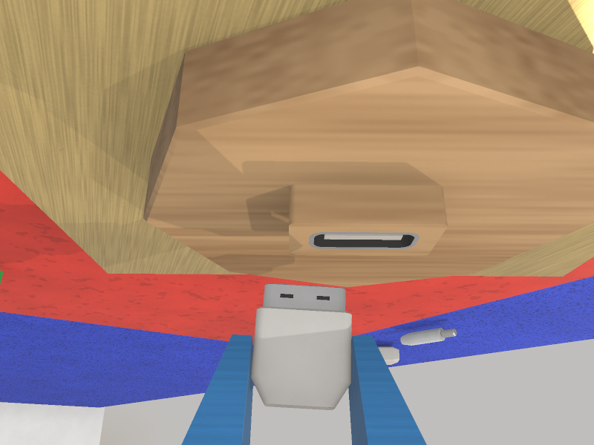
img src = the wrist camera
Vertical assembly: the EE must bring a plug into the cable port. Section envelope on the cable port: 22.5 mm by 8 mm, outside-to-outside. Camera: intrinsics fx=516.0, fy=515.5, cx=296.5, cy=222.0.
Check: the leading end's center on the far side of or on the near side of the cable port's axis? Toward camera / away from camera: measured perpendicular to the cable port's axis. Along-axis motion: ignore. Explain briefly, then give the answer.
Leading end at [305, 289], cable port at [363, 240]
Gap along the axis ≈ 2.9 mm
Pushed straight in, it lands at [305, 279]
Its miss has a component of 36.8 px to the far side
Scale that way ≈ 1.32 px/mm
Offset = 36.8 / 1.32 = 27.9 mm
=> Far side
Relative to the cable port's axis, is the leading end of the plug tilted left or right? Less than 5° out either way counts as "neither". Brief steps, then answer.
Leading end at [305, 289]
30 mm back along its center line: [299, 403]
If it were straight, that would be at [305, 403]
The difference has a component of 5.8 px left
At about 3.95 px/mm, that's 5.8 / 3.95 = 1.5 mm
Its rear end leans asin(1.5 / 30) = 3° that way, so its leading end points right
=> neither
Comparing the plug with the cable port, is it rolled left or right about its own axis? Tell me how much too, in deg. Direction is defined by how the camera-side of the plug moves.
Right, 1°
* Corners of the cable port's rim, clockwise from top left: [314, 233], [416, 234], [409, 247], [313, 247]
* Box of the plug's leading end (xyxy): [264, 282, 346, 295]
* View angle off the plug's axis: 73°
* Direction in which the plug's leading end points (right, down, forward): [0.05, -0.91, 0.41]
